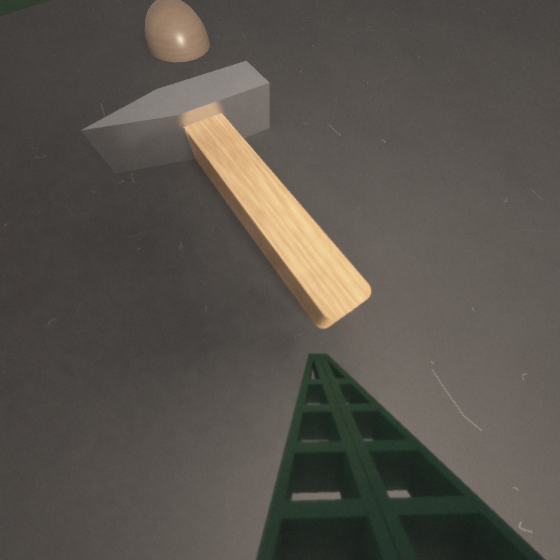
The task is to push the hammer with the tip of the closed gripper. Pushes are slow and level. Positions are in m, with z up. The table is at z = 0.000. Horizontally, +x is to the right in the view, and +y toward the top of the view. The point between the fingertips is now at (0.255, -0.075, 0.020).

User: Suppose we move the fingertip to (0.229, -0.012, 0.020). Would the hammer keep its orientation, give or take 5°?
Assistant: Yes.
